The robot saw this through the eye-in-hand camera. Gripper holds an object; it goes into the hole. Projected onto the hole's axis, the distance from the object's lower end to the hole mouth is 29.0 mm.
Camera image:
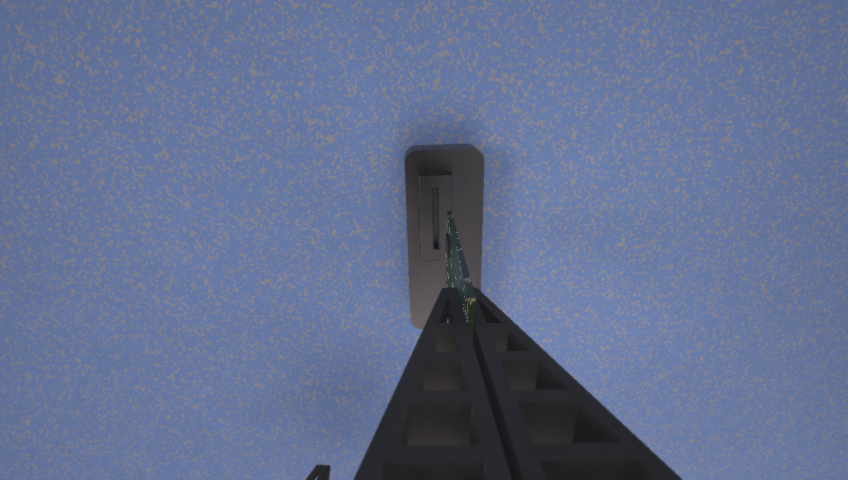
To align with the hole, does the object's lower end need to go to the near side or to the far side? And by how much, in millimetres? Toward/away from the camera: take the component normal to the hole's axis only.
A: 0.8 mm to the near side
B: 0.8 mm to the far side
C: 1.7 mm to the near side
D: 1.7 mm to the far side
C
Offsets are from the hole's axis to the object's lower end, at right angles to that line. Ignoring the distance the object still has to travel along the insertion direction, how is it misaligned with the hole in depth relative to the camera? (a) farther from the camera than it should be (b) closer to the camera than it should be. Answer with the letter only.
a
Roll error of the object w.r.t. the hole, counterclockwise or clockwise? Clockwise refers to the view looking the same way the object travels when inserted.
Clockwise
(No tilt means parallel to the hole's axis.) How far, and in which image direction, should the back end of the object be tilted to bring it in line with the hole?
2° to the right
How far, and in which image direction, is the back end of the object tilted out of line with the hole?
2° to the left
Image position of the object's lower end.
(448, 245)
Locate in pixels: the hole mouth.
(436, 219)
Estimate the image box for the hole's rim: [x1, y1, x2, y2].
[433, 188, 438, 248]
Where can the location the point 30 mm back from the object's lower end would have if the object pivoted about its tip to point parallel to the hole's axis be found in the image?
(458, 279)
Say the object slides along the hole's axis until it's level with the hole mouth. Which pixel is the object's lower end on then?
(441, 221)
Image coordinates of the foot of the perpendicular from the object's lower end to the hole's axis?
(442, 242)
